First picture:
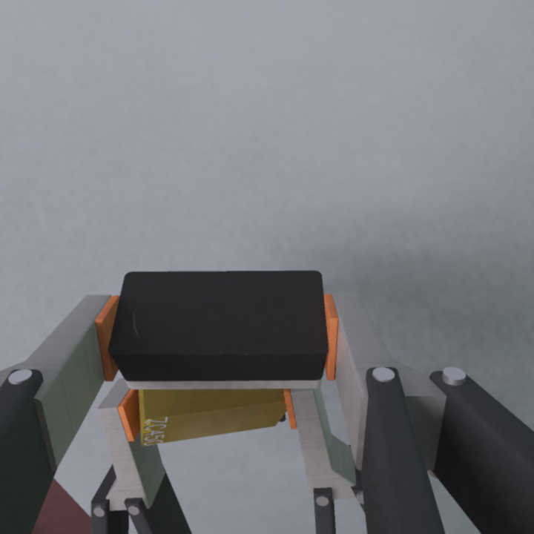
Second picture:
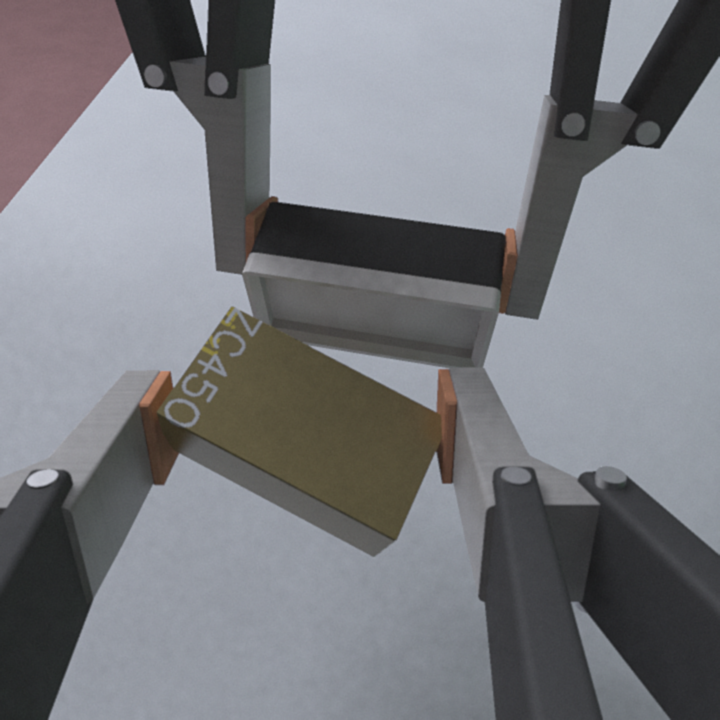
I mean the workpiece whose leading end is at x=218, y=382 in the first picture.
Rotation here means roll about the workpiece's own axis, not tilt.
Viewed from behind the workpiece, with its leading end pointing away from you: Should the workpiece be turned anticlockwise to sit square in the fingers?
yes

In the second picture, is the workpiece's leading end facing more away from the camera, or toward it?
away

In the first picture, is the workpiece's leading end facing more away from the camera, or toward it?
toward

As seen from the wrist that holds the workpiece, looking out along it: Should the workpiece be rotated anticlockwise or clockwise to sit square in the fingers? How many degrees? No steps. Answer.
anticlockwise, 12°
